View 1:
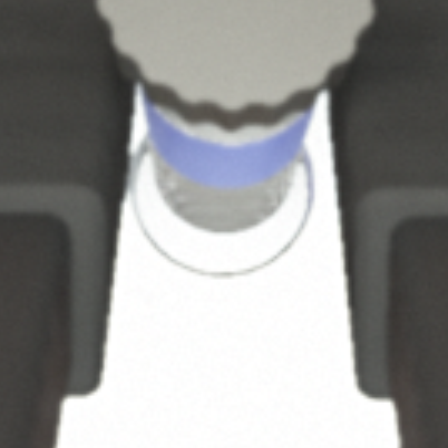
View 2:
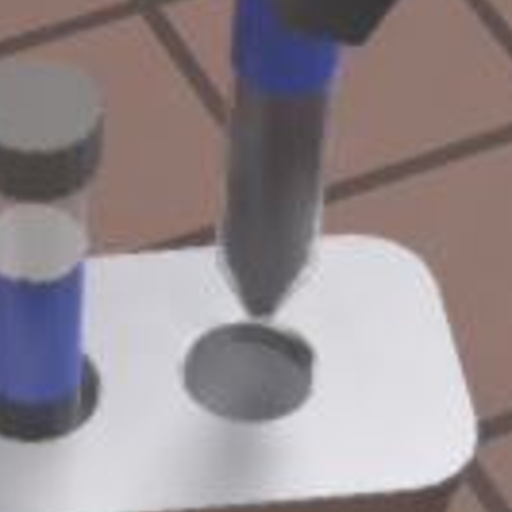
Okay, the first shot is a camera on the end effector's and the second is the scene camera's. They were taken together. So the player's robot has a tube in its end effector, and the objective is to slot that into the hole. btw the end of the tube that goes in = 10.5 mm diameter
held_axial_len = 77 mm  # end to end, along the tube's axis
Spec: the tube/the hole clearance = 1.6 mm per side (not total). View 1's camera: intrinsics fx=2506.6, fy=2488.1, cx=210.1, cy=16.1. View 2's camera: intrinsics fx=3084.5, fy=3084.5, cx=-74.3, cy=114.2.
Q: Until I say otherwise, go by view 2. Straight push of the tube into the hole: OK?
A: Yes. It's lined up and straight, so slide it straight in.
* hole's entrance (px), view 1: [222, 184]
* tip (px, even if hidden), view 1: [223, 180]
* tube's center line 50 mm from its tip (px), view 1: [230, 69]
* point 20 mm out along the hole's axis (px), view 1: [222, 150]
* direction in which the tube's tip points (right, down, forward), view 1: [0.00, 0.19, 0.98]
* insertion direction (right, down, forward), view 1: [0.00, 0.19, 0.98]
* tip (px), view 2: [259, 315]
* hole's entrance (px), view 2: [248, 367]
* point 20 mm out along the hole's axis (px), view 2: [260, 242]
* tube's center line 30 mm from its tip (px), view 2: [278, 114]
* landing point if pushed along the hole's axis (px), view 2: [254, 366]
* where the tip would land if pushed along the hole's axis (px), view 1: [222, 193]
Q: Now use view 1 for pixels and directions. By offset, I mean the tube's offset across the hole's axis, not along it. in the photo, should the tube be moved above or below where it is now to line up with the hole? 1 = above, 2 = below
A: 1
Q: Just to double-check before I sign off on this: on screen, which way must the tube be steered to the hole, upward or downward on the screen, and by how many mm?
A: Upward, 0.7 mm
